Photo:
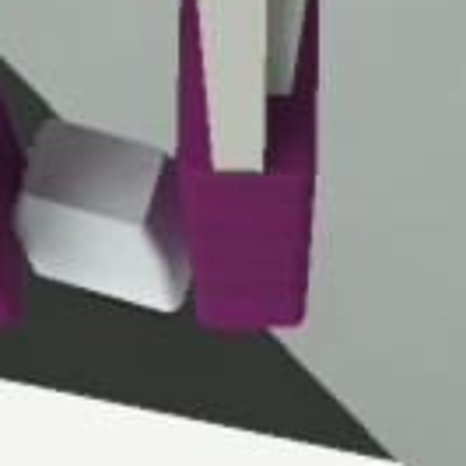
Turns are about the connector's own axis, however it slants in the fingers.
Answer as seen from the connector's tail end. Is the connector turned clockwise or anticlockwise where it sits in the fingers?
clockwise
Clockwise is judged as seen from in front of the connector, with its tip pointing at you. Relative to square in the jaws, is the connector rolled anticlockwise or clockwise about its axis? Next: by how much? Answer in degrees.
anticlockwise, 16 degrees
